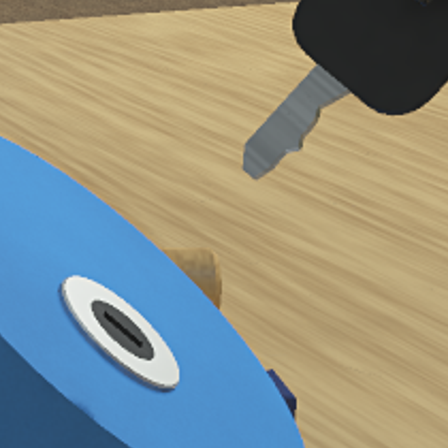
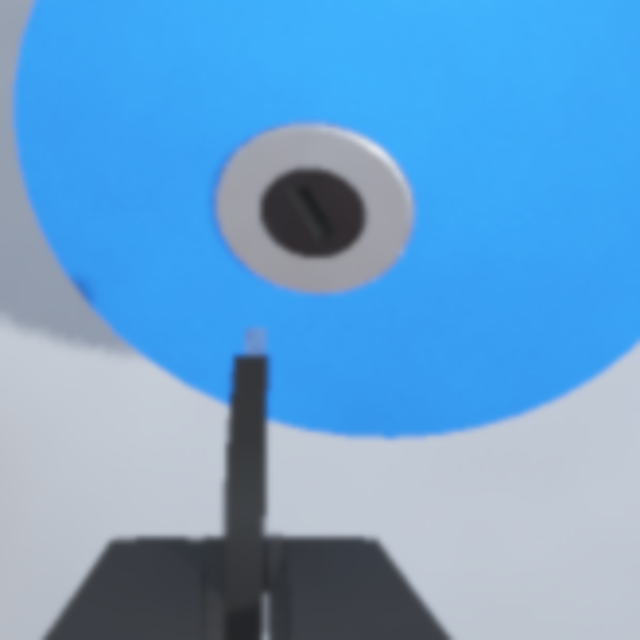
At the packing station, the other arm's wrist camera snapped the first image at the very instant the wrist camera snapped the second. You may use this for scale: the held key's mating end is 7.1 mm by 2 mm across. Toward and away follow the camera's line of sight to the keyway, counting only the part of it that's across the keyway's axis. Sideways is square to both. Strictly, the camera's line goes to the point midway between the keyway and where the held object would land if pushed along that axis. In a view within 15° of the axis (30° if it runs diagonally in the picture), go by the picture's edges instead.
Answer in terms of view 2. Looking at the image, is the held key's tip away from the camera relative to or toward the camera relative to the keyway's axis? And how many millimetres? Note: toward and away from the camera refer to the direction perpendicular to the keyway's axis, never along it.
1.9 mm toward
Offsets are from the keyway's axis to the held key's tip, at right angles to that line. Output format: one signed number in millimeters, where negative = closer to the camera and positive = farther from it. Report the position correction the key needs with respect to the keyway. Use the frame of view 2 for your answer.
1.9
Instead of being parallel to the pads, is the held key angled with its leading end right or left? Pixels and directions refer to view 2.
right
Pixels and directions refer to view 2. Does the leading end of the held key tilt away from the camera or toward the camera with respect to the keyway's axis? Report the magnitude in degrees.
7° away
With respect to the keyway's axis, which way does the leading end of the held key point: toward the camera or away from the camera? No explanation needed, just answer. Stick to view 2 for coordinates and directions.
away
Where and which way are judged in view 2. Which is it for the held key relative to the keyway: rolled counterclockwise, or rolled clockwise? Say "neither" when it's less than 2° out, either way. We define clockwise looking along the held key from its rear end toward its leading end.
clockwise
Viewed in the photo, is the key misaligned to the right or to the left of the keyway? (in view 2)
Left
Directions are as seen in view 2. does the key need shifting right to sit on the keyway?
yes
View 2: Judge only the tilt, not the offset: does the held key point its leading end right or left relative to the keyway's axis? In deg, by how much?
8° left
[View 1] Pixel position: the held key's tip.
(249, 175)
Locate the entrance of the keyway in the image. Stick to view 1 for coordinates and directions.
(122, 329)
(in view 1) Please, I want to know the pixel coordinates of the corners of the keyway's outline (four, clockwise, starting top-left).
(104, 310), (142, 343), (140, 349), (102, 316)
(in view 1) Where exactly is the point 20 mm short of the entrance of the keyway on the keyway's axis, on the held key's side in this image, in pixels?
(208, 240)
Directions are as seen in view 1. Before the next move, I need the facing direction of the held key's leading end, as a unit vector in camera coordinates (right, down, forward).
[-0.64, 0.74, 0.22]
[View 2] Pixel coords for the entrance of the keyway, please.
(312, 213)
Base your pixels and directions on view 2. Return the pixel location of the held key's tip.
(256, 342)
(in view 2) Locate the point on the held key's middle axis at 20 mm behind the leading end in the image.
(250, 448)
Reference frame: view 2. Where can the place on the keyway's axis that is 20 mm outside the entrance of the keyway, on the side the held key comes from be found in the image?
(285, 300)
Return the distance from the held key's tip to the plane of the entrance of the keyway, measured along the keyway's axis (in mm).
31.7
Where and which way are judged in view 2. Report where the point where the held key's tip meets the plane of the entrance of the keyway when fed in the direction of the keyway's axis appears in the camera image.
(304, 197)
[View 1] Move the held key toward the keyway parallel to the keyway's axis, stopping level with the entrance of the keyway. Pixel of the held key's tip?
(111, 319)
